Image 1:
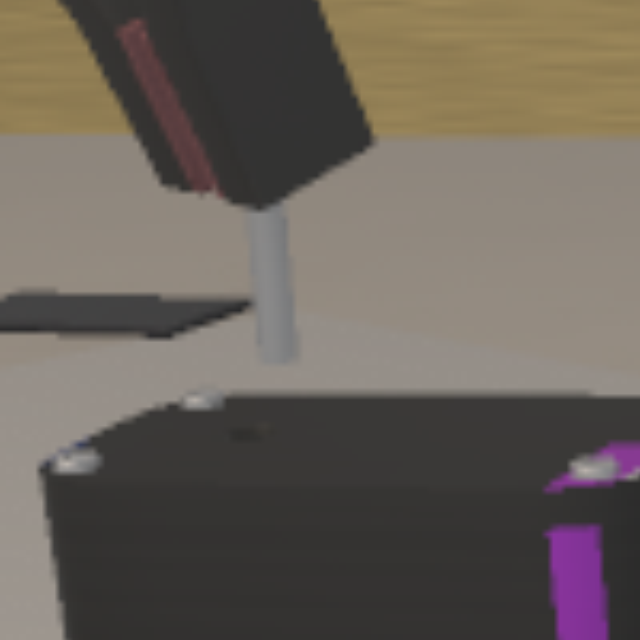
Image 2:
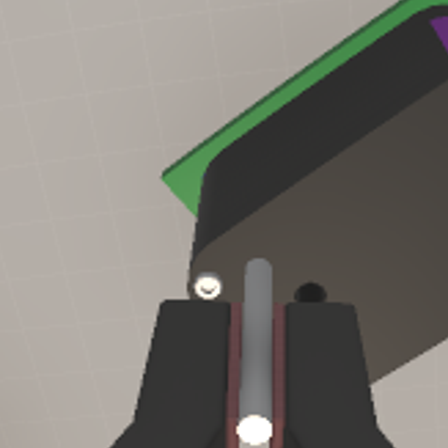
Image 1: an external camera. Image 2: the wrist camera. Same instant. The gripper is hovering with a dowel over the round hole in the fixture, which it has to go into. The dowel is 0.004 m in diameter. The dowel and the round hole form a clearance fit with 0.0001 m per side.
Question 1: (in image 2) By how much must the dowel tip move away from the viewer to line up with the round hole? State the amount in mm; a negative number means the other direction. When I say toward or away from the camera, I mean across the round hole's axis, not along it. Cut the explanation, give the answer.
7.9
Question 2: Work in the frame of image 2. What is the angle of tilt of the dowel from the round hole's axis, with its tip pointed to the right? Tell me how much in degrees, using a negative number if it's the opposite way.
0
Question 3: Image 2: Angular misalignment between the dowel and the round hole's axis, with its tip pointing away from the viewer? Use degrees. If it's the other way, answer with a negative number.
2
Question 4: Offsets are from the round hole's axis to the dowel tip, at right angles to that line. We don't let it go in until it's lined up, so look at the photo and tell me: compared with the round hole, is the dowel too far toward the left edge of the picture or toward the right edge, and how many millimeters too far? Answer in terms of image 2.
Toward the left edge, 8.0 mm
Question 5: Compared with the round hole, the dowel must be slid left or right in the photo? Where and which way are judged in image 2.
Right
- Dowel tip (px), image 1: [278, 360]
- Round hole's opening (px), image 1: [253, 432]
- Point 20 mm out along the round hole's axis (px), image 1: [227, 231]
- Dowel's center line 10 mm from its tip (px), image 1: [270, 261]
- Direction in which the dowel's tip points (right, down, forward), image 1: [0.03, 0.93, 0.37]
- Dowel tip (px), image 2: [258, 270]
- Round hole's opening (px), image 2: [310, 296]
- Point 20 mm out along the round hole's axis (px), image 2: [315, 369]
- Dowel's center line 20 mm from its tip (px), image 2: [257, 339]
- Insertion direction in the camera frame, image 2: [0.02, -0.55, 0.83]
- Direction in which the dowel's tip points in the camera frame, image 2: [0.02, -0.52, 0.85]
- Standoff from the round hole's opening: 4.8 mm
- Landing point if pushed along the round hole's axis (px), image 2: [259, 254]
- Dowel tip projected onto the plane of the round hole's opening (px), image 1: [284, 407]
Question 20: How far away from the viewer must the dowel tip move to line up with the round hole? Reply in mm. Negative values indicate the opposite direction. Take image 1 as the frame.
-10.7
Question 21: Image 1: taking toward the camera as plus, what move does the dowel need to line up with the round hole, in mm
+10.7 mm
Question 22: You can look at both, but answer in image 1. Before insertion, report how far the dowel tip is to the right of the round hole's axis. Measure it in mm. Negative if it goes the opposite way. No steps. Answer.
3.5
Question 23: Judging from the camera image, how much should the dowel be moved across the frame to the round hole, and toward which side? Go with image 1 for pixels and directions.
3.5 mm toward the left
